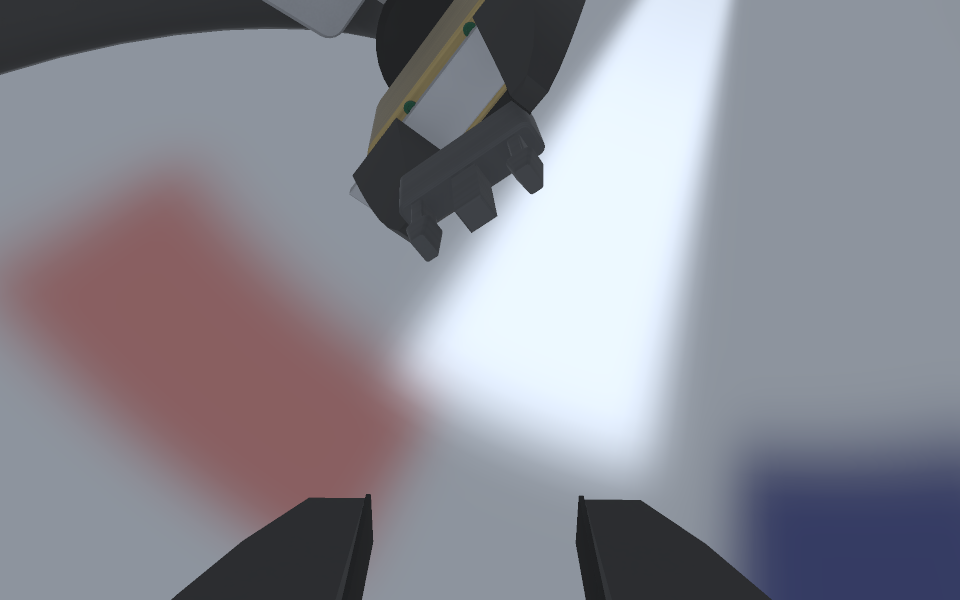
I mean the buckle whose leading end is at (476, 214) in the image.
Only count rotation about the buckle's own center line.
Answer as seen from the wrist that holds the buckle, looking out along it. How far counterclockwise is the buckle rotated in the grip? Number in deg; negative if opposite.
17
